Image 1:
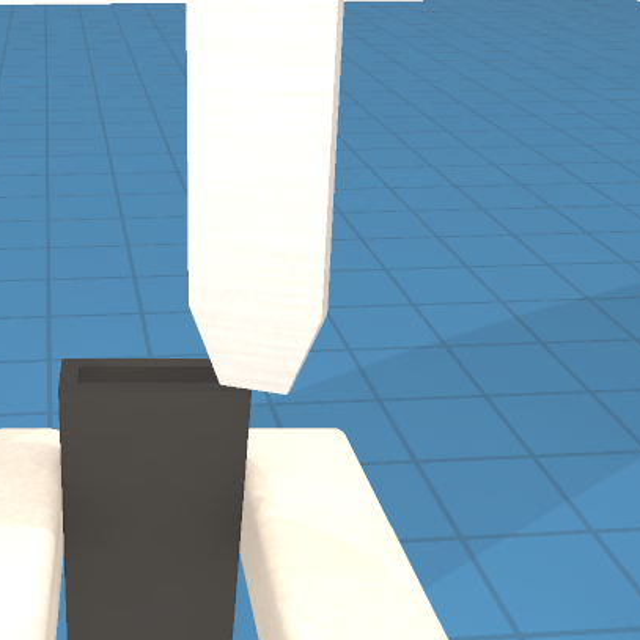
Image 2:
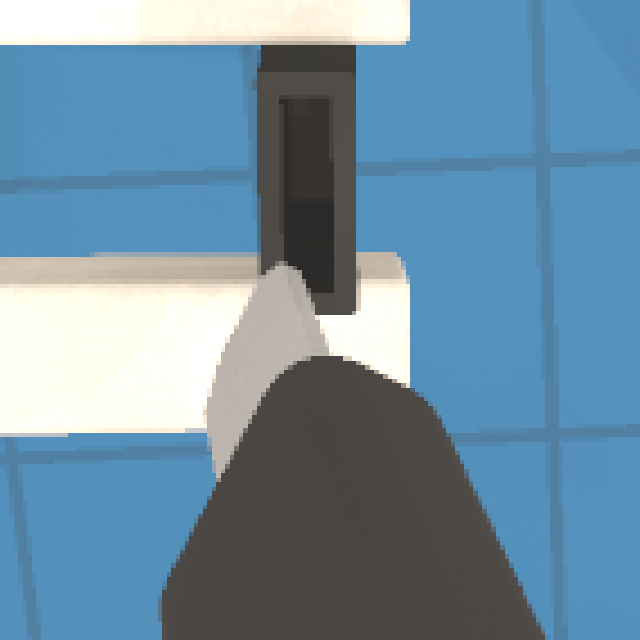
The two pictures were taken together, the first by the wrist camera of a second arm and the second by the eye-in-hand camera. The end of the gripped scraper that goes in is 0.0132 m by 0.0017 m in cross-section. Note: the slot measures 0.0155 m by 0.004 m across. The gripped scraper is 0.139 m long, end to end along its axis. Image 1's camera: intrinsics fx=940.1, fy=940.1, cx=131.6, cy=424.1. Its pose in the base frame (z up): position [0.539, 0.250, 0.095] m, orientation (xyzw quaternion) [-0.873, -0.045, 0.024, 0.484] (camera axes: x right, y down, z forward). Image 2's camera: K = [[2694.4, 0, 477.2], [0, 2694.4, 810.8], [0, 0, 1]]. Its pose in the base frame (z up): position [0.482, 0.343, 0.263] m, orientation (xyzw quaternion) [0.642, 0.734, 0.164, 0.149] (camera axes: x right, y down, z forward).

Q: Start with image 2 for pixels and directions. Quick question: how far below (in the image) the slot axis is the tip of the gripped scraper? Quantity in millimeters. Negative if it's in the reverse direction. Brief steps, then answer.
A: Tip at (245, 318), slot at (307, 196)
Gap along the axis ≈ 1.0 mm
Pushed straight in, it lands at (245, 315)
Its miss has a component of 117.7 px toward the bottom of the picture
Scale that way ≈ 12.32 px/mm
Offset = 117.7 / 12.32 = 9.6 mm
=> +9.6
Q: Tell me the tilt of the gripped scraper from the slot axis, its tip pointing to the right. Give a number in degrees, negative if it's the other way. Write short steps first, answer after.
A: Tip at (245, 318)
50 mm back along its center line: (296, 504)
If it were straight, that would be at (217, 532)
The difference has a component of 79.0 px to the right
At about 15.66 px/mm, that's 79.0 / 15.66 = 5.0 mm
Its rear end leans asin(5.0 / 50) = 6° that way, so its tip points to the left
=> -6
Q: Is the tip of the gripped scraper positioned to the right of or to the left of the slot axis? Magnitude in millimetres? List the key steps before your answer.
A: Tip at (245, 318), slot at (307, 196)
Gap along the axis ≈ 1.0 mm
Pushed straight in, it lands at (245, 315)
Its miss has a component of 65.6 px to the left
Scale that way ≈ 12.48 px/mm
Offset = 65.6 / 12.48 = 5.3 mm
=> 5.3 mm left
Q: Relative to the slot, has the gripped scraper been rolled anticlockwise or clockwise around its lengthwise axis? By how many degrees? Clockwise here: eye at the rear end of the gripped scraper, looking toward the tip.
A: 28° clockwise
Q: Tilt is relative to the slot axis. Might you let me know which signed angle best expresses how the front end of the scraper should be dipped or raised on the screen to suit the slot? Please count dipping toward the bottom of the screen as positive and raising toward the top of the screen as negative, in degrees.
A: -2°
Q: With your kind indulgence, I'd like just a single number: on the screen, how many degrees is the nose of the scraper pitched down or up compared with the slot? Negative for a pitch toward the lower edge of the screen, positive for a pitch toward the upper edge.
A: -2°
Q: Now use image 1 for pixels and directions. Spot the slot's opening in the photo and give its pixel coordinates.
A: (154, 374)
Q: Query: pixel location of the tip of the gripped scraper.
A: (254, 388)
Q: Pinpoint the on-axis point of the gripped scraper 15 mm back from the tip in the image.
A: (257, 235)
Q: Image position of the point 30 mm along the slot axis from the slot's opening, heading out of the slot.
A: (160, 66)
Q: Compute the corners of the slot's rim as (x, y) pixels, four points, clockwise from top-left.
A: (79, 366), (227, 366), (231, 383), (77, 383)
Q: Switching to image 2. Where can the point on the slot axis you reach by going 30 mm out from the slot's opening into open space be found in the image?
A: (301, 297)
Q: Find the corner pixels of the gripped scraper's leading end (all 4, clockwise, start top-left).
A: (260, 278), (269, 283), (230, 358), (221, 353)
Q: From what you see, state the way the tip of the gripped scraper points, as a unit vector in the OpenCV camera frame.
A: [-0.14, -0.40, 0.90]
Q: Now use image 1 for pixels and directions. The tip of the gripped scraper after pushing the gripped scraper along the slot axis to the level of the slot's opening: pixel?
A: (253, 397)
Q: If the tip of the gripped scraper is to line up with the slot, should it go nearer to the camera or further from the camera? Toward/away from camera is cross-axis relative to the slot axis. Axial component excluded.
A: Further
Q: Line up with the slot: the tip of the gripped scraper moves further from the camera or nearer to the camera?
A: Further
